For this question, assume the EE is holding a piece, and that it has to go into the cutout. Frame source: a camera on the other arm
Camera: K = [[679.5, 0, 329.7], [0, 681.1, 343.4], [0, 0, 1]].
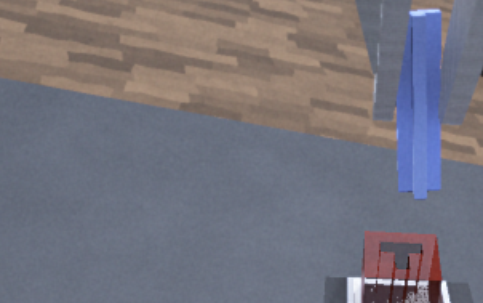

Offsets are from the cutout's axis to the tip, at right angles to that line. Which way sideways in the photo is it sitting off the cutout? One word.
right

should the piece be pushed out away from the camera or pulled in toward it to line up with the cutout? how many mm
pulled in toward the camera, 4 mm

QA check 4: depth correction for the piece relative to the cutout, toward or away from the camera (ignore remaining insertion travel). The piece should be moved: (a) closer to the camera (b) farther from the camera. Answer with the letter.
a

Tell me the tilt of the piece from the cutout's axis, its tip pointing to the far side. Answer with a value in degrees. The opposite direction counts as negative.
-15

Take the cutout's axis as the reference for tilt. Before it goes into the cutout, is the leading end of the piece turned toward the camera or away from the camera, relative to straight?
toward

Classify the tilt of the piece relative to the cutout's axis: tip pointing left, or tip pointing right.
right

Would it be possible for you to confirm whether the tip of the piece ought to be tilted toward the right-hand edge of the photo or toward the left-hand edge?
It ought to be tilted toward the left-hand edge.

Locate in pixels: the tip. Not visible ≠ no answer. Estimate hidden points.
(419, 193)

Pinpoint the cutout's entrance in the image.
(402, 255)

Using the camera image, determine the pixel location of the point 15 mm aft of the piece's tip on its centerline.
(418, 102)

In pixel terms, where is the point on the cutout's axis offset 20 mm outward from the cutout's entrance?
(415, 153)

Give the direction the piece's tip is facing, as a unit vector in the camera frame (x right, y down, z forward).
[0.07, 0.87, 0.48]

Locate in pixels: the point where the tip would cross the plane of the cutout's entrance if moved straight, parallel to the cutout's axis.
(412, 242)

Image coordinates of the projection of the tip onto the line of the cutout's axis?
(408, 206)
